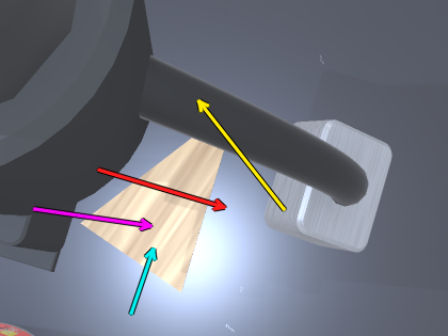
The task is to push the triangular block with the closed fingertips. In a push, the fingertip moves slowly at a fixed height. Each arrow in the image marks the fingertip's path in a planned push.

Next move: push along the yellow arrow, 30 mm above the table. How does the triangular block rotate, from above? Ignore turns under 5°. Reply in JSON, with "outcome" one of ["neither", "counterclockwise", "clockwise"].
{"outcome": "counterclockwise"}
